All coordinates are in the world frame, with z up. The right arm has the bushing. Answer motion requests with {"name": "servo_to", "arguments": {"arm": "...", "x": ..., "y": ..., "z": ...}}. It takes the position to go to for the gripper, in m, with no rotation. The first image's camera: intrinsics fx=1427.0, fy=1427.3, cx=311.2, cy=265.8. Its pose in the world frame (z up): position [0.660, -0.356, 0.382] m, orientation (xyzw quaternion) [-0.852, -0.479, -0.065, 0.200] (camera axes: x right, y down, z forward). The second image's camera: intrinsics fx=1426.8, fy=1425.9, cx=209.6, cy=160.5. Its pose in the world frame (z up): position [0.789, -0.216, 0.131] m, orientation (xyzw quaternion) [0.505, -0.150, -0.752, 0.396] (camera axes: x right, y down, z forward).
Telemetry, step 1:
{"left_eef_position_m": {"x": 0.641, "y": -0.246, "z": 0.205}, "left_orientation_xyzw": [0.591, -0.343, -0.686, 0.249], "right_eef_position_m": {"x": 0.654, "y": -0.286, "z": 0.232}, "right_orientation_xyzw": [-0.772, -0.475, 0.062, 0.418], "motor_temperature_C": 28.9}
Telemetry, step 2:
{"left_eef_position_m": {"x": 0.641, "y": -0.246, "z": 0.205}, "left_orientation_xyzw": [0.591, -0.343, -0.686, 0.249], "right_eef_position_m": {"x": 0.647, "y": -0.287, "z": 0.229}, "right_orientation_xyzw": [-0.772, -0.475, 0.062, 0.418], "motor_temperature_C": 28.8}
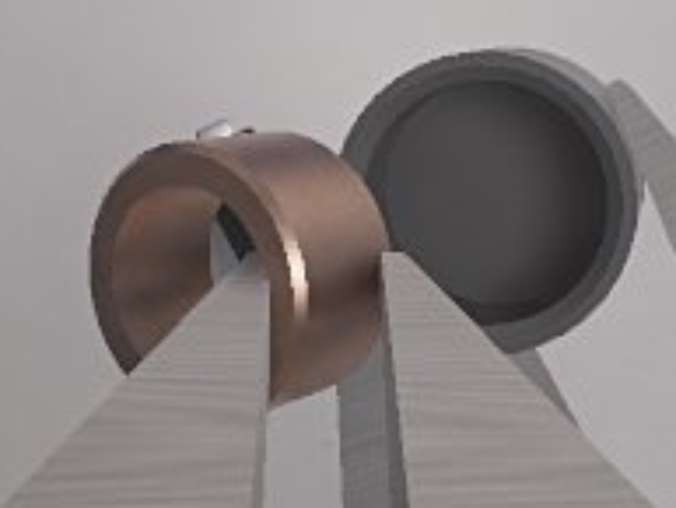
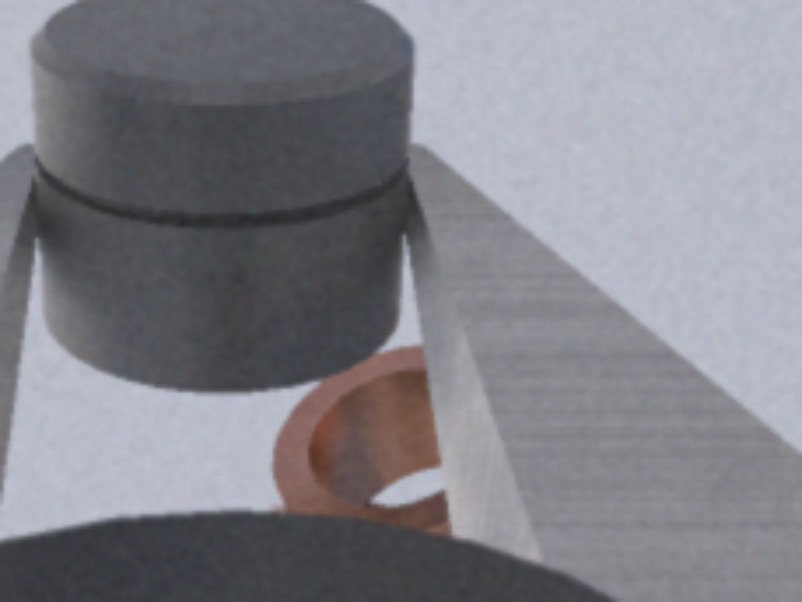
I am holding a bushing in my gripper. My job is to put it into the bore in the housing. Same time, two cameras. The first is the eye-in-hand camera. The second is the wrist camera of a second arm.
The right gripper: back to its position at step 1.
{"name": "servo_to", "arguments": {"arm": "right", "x": 0.654, "y": -0.286, "z": 0.232}}
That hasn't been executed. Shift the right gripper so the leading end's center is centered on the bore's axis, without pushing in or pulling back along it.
{"name": "servo_to", "arguments": {"arm": "right", "x": 0.655, "y": -0.271, "z": 0.242}}
